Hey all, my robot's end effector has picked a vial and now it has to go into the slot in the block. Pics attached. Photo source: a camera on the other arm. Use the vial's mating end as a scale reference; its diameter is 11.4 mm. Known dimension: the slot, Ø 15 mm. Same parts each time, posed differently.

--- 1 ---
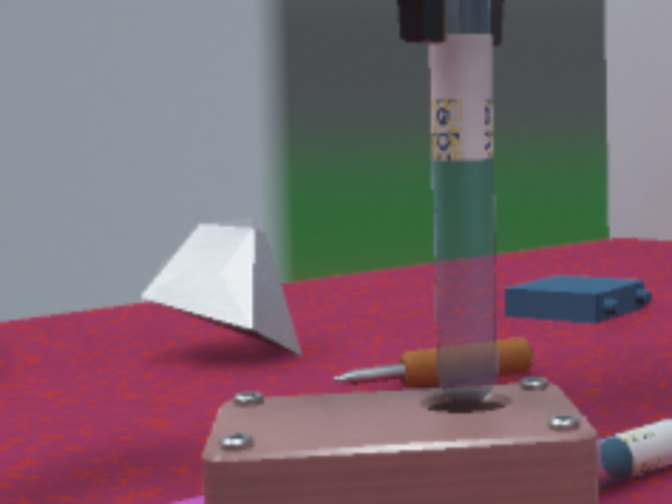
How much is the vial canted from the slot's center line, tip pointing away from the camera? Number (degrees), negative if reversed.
-0.1

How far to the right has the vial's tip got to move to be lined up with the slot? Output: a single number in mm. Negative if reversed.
-0.3

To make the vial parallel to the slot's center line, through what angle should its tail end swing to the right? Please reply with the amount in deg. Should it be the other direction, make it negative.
-0.2

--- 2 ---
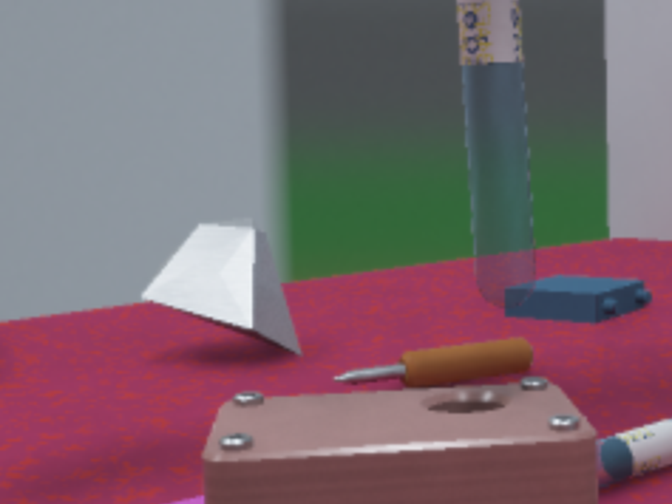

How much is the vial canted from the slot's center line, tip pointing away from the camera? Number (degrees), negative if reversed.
+0.5

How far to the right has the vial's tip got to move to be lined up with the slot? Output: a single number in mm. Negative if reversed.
-8.3

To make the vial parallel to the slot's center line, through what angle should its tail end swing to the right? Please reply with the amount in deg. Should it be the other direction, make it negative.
+2.5

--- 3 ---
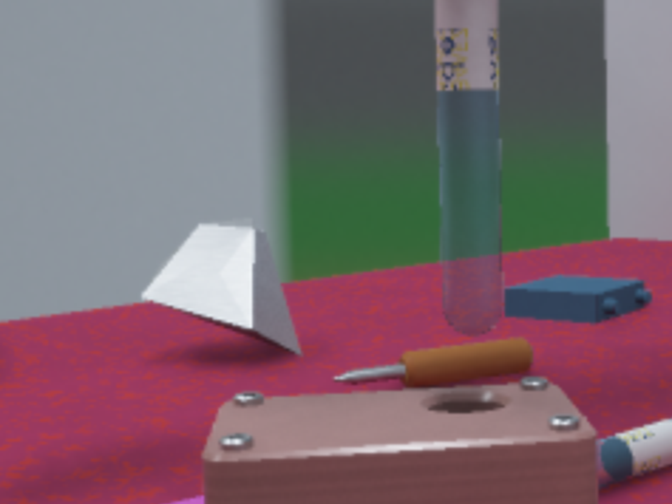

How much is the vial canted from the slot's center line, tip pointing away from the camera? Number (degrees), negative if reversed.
0.0

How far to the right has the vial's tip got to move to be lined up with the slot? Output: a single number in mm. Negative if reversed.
-1.7

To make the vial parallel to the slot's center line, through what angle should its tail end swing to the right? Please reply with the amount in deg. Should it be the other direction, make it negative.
0.0

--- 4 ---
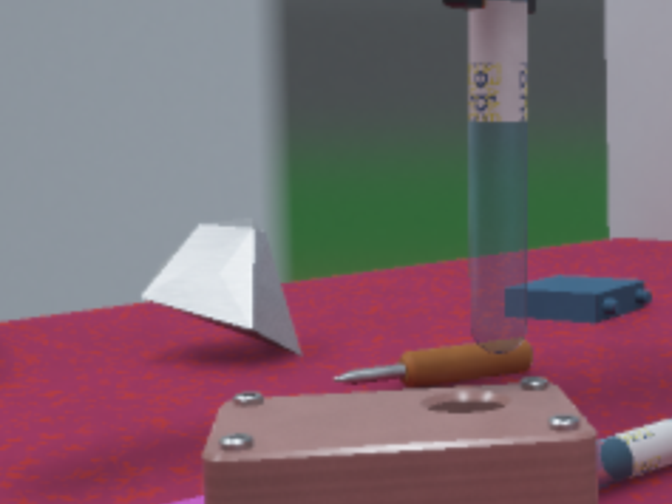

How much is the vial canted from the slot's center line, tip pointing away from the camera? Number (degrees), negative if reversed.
+0.5

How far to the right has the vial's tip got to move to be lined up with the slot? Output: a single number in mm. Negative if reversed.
-6.6

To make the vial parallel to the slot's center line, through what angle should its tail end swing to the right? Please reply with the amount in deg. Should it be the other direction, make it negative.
-1.1

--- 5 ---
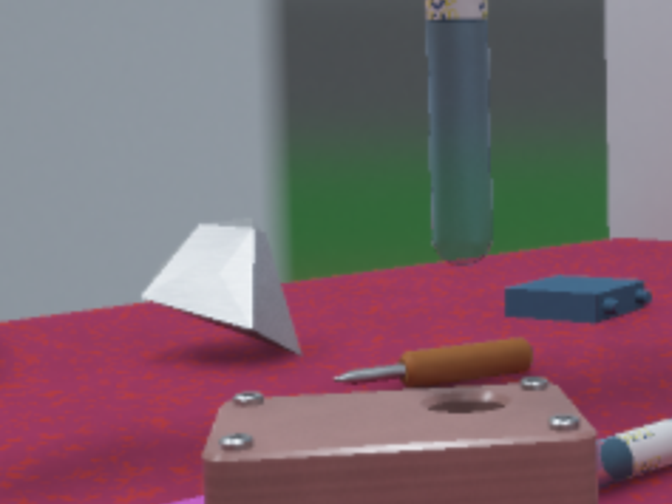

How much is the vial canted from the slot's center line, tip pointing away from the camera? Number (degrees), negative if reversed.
0.0

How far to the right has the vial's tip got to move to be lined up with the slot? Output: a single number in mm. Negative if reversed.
0.0

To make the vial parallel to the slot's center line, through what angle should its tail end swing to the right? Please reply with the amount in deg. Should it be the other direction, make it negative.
0.0

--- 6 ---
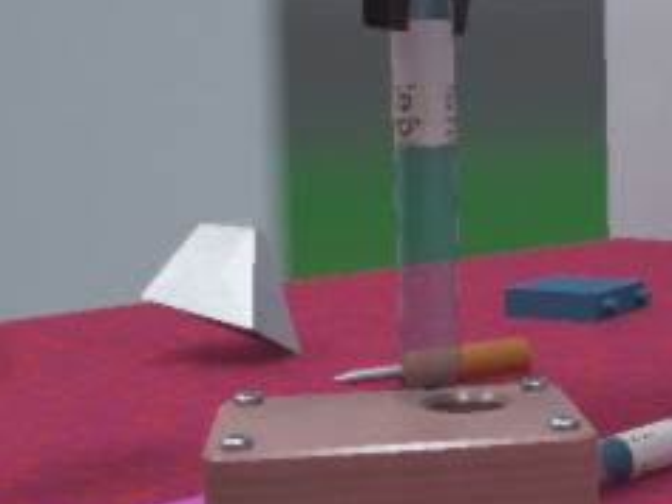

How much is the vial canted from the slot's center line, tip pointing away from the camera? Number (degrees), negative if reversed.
-1.9

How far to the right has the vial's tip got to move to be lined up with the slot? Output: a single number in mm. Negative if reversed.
+6.5

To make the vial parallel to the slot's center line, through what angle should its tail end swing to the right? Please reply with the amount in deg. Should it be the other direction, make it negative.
+0.1
